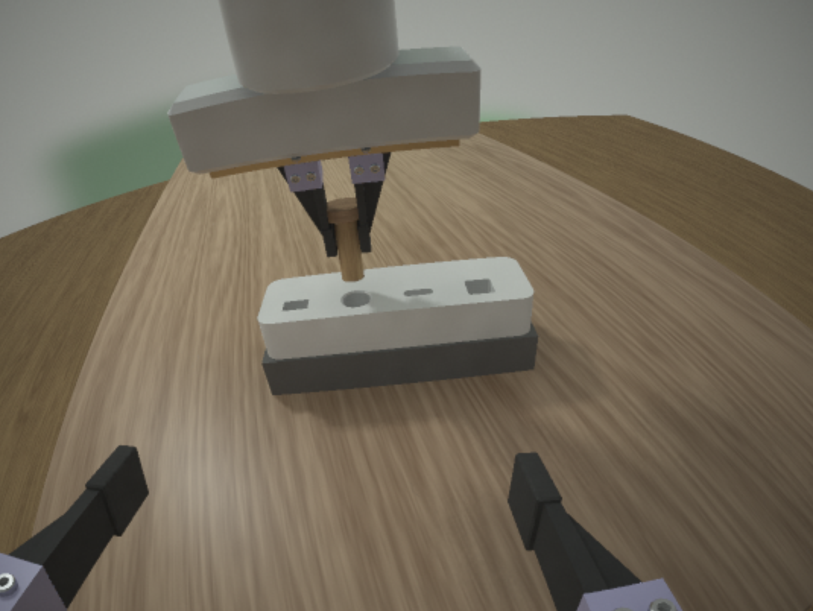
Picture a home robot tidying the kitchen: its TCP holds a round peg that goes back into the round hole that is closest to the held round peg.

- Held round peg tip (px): x=353, y=277
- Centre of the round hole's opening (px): x=356, y=298
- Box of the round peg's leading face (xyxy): [342, 272, 364, 282]
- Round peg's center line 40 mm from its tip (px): x=344, y=214
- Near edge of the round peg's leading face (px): x=353, y=281
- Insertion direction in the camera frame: [0.10, 0.80, 0.59]
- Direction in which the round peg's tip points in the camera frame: [0.10, 0.84, 0.54]
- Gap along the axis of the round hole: 11 mm
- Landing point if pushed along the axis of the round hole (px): x=355, y=293
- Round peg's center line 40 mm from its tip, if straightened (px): x=344, y=216
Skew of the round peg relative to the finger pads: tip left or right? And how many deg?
0°
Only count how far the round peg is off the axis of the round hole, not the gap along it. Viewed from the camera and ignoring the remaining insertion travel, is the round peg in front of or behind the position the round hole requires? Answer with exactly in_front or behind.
behind
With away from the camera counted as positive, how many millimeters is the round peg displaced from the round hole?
6 mm
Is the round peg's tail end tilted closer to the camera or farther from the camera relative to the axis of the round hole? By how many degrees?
Farther, 4°
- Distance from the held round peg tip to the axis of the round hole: 6 mm
